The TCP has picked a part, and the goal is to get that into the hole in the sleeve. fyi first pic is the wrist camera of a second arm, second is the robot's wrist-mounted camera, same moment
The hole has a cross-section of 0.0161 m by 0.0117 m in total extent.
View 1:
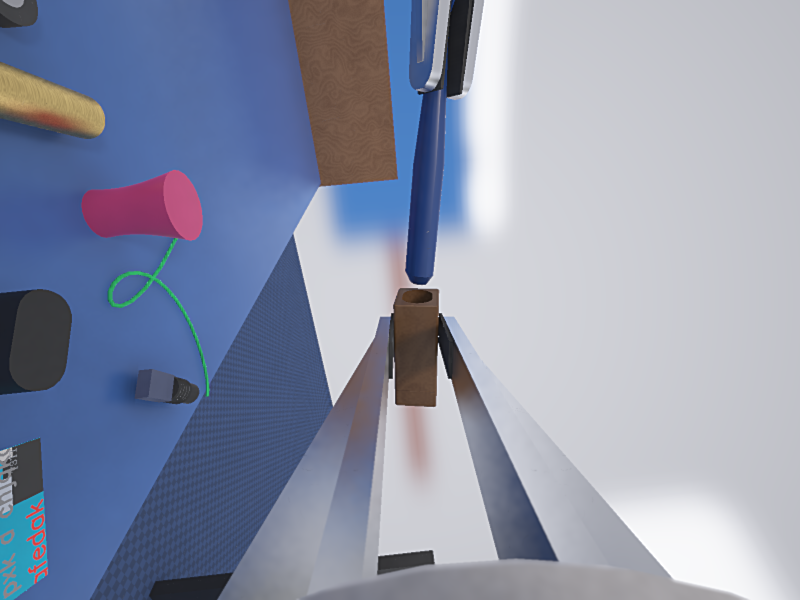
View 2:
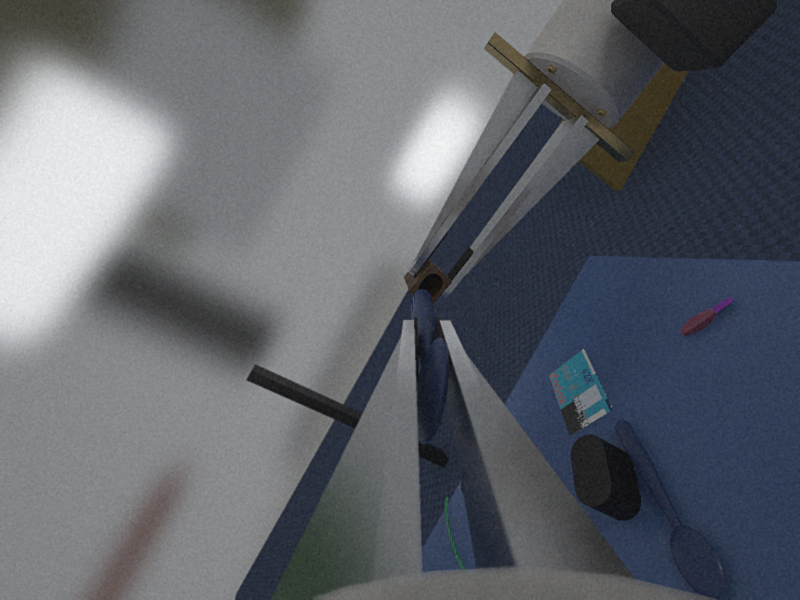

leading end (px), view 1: [418, 282]
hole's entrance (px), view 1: [417, 296]
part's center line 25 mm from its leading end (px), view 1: [423, 220]
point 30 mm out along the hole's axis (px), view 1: [417, 218]
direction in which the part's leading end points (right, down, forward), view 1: [-0.07, 0.95, 0.29]
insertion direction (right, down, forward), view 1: [0.01, 0.94, 0.33]
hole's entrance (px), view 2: [430, 286]
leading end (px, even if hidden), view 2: [421, 299]
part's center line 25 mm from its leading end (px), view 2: [422, 310]
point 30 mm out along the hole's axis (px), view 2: [438, 298]
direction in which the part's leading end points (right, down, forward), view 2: [0.03, -0.23, 0.97]
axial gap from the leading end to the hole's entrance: 2.7 mm
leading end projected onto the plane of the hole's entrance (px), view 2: [420, 298]
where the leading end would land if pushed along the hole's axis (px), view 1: [418, 288]
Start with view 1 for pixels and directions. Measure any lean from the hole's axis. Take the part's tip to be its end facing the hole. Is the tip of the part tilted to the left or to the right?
The tip is tilted to the left.
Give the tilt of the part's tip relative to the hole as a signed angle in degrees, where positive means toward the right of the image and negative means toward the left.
-4.5°
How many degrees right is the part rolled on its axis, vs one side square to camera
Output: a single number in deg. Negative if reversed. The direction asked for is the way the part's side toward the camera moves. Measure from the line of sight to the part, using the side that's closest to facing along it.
22.6
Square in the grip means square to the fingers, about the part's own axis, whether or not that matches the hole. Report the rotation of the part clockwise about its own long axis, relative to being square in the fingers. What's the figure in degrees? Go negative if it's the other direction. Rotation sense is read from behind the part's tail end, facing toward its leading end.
15.7
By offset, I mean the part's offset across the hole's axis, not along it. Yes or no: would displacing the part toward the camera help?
Yes
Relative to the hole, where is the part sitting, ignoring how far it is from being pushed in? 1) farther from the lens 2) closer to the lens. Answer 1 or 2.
1
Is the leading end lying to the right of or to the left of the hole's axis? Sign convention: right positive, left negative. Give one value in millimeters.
0.3
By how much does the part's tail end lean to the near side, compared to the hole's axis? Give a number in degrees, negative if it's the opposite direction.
-2.7
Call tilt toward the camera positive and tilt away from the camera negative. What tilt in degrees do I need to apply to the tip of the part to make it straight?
-2.7°
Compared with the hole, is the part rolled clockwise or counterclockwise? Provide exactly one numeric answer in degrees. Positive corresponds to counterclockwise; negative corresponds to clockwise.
24.7
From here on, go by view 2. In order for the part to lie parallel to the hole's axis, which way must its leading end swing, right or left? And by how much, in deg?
left, 5.3 degrees
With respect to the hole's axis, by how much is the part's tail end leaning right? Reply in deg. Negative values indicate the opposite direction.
-5.3
